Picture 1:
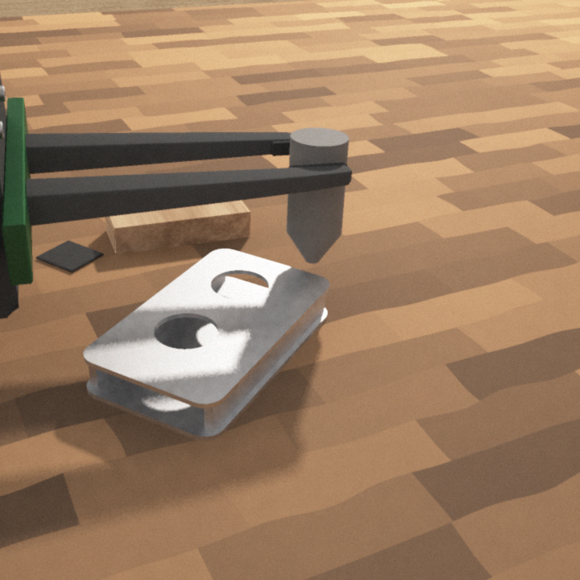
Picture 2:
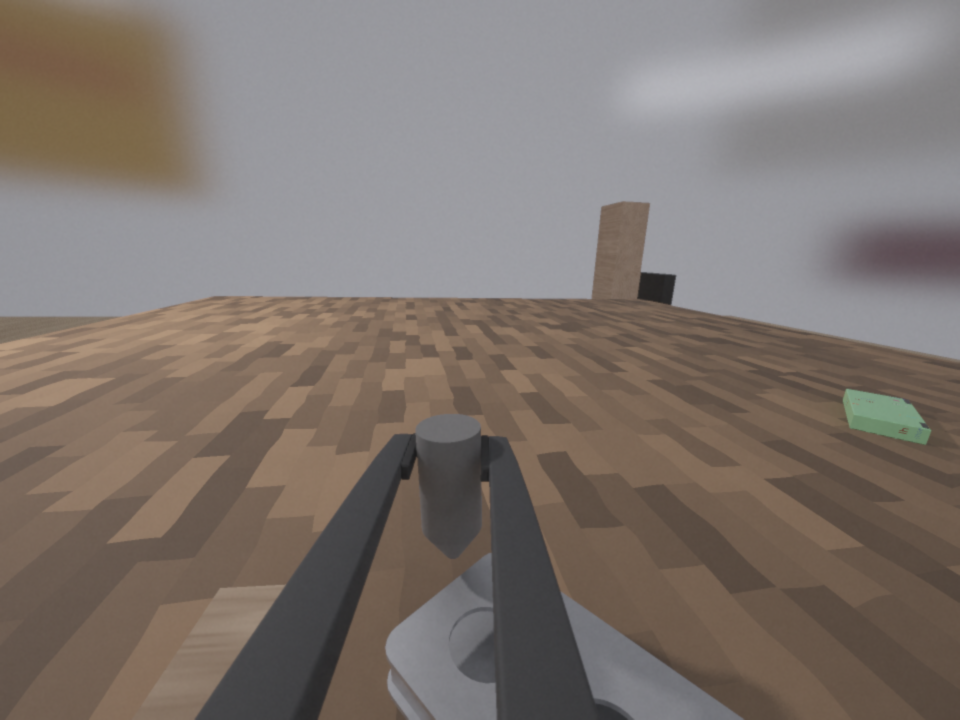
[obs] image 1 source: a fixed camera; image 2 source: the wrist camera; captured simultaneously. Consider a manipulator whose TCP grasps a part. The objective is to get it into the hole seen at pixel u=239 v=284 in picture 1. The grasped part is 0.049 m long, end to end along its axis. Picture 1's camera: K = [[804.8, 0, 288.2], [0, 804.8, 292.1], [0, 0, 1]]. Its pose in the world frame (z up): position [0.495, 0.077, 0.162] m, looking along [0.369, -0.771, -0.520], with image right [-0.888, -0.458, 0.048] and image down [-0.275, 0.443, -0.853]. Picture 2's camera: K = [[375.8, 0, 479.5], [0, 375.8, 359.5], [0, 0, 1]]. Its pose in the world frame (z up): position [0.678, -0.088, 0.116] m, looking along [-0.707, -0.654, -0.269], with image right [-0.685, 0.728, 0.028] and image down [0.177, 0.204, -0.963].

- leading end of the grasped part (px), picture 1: [312, 260]
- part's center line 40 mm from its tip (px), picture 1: [318, 160]
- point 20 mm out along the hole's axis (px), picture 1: [240, 234]
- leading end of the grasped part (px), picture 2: [453, 553]
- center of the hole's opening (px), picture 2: [487, 641]
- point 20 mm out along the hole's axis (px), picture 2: [489, 582]
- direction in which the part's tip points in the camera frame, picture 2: [0.01, 0.96, 0.27]
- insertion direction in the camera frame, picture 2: [-0.03, 0.96, 0.27]
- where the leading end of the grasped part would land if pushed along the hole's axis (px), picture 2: [453, 554]
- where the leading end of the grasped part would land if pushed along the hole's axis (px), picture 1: [312, 261]

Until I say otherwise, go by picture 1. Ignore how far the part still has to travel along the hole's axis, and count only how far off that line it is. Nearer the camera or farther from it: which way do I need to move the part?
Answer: Nearer the camera.

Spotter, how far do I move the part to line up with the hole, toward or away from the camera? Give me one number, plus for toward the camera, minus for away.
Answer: +20 mm

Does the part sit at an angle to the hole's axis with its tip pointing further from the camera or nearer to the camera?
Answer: nearer

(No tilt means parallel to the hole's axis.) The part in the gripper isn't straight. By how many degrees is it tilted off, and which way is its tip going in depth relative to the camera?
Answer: 2°, tip toward the camera
